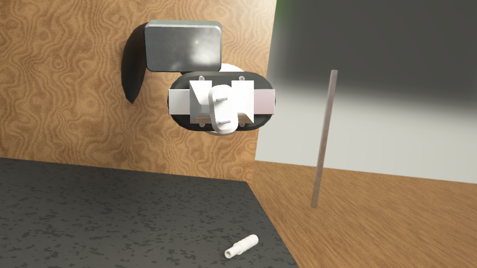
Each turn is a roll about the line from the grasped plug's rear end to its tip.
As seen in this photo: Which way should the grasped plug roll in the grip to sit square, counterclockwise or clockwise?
Clockwise
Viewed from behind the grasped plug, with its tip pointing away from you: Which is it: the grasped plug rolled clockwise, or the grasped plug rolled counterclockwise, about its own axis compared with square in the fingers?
Clockwise
